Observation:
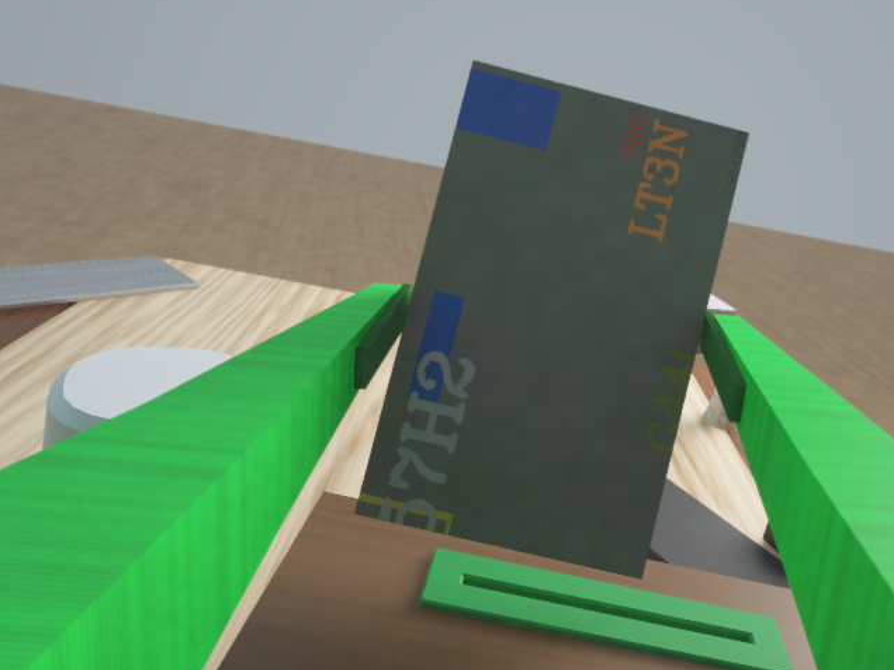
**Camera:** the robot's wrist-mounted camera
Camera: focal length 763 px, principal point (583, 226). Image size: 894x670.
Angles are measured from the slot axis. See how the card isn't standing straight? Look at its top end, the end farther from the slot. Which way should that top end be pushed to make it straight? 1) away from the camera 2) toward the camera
2
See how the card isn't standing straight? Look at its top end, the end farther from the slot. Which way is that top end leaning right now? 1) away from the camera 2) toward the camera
1
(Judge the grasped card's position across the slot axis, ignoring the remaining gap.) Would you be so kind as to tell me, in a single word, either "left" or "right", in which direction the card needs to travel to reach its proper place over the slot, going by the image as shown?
right
